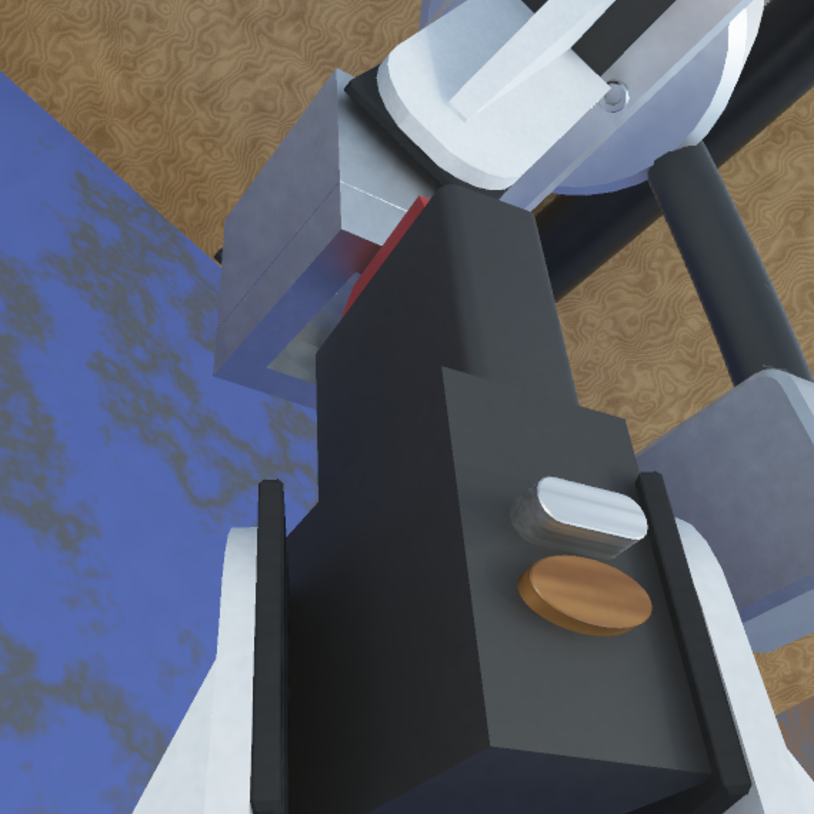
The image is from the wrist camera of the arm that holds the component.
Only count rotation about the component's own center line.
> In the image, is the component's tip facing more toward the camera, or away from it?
away

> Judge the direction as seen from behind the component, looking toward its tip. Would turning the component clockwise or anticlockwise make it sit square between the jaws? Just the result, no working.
anticlockwise
